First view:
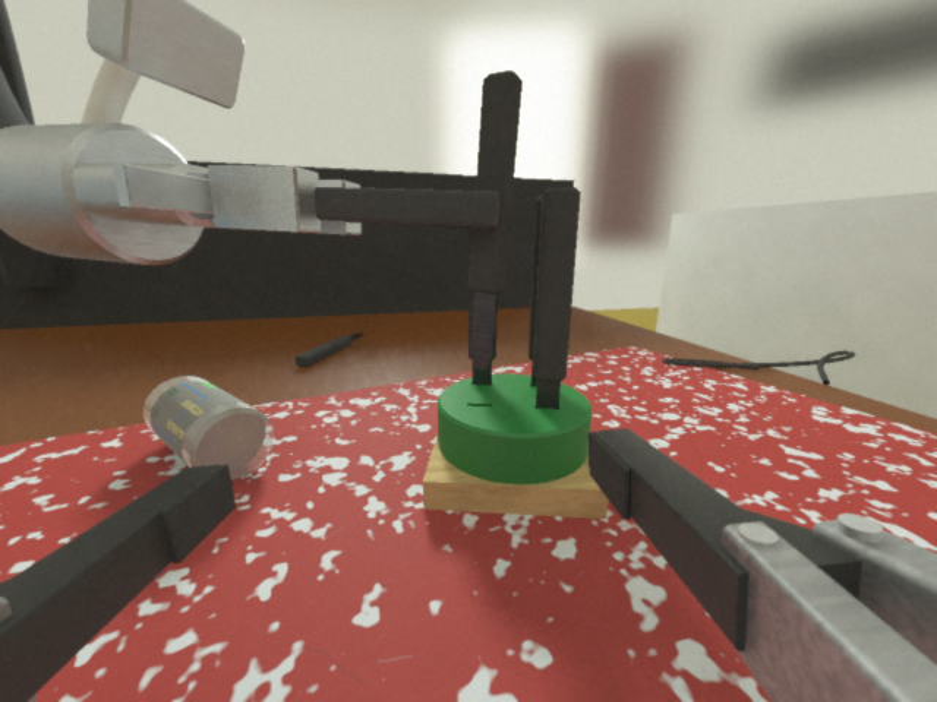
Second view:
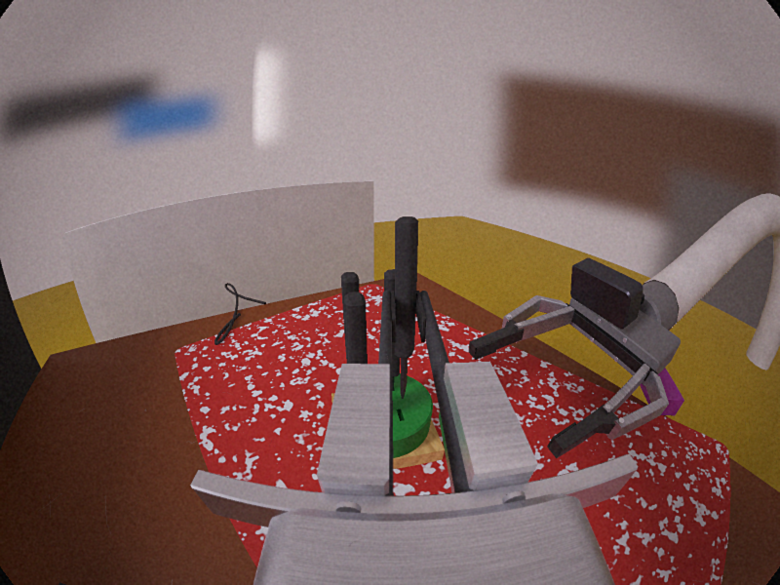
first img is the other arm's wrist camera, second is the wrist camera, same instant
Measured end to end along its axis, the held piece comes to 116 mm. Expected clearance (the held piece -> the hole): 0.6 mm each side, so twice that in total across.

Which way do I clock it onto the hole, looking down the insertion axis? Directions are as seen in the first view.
Counterclockwise
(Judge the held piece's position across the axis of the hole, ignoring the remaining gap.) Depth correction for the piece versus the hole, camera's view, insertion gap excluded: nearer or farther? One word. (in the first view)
farther
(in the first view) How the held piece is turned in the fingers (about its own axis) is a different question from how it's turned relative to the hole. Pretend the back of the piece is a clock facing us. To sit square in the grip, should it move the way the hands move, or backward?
It should move backward, 16°.
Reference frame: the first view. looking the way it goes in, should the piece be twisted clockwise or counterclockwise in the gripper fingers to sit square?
counterclockwise
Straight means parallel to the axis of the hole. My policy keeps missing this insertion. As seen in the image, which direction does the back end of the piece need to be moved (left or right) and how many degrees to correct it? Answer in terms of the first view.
Left, 3 degrees
